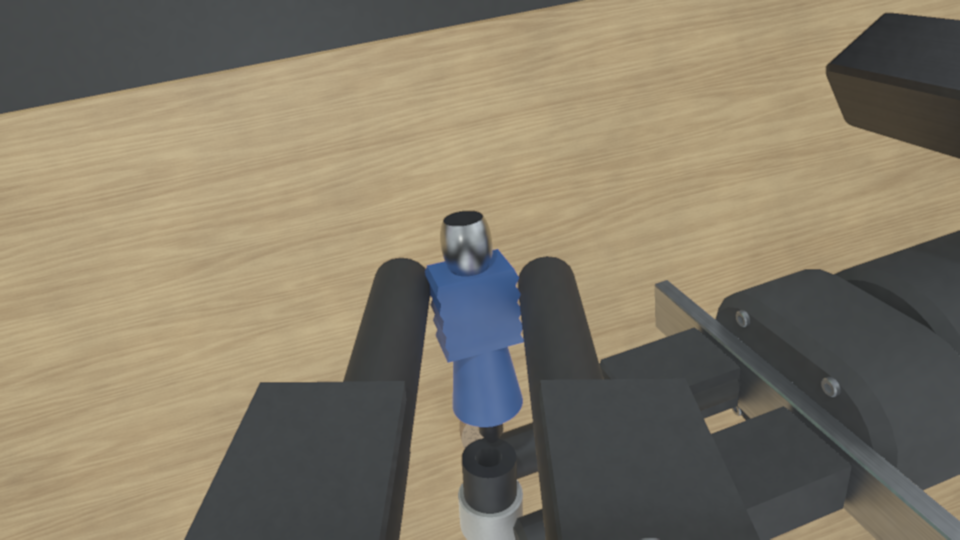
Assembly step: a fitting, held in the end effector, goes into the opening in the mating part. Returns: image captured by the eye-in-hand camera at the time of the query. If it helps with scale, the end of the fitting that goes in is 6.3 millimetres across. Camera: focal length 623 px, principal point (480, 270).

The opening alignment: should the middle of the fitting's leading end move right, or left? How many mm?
Left, 1.1 mm
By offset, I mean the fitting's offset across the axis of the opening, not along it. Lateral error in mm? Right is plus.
1.1 mm
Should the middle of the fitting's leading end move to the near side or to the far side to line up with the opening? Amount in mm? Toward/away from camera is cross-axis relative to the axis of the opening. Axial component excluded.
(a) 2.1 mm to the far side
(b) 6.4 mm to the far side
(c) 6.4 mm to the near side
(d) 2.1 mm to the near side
d
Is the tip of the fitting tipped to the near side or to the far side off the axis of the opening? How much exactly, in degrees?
Near side, 1°
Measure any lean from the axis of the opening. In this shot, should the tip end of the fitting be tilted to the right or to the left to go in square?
It should be tilted to the left.
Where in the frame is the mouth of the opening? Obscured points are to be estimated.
(488, 457)
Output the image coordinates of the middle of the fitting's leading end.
(492, 438)
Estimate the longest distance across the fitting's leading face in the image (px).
14 px
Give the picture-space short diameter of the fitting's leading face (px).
9 px
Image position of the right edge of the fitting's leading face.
(499, 437)
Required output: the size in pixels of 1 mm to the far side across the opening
2.9
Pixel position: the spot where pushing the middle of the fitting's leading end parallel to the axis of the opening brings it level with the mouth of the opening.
(492, 450)
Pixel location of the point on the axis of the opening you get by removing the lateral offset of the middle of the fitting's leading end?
(488, 444)
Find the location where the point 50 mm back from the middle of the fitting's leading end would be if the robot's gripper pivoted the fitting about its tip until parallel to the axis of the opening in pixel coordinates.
(485, 261)
